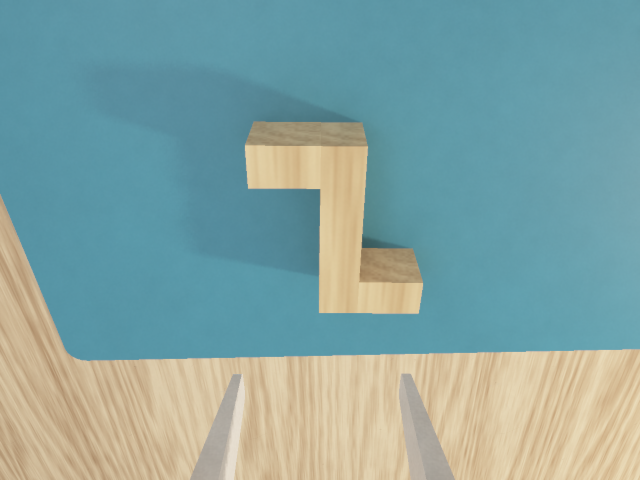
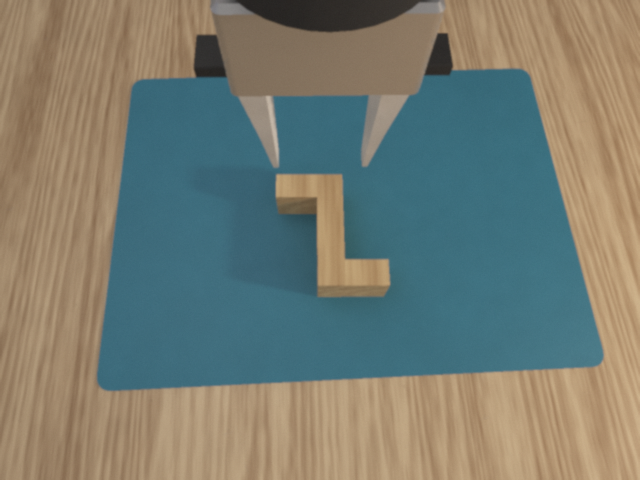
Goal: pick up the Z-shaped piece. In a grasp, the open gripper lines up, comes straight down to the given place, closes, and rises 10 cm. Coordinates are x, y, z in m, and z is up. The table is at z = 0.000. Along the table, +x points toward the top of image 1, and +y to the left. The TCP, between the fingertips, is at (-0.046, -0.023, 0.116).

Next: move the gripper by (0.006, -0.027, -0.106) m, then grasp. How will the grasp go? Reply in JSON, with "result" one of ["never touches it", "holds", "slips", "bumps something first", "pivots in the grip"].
{"result": "bumps something first"}

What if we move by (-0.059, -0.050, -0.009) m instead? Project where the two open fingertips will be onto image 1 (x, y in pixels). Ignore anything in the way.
(396, 475) and (518, 475)

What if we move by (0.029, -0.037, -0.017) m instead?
(371, 268) and (528, 267)

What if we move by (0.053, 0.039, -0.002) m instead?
(60, 219) and (251, 218)

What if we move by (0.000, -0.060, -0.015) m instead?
(439, 346) and (582, 345)
